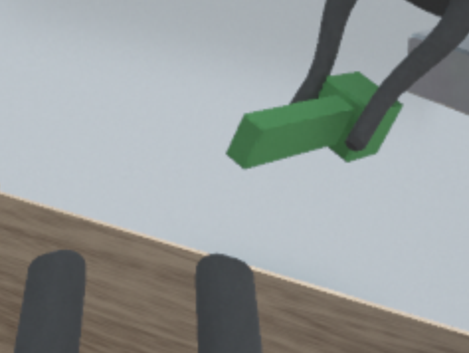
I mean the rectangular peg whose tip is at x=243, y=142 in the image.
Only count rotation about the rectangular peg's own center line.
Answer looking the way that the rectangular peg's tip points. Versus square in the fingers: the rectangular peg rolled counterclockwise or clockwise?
Counterclockwise
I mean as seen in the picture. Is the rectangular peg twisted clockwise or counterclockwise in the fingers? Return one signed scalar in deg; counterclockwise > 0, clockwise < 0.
-19
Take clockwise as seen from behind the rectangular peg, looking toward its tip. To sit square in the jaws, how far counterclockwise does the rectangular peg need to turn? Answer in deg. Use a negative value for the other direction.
-19
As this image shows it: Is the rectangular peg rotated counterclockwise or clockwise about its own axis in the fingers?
Clockwise
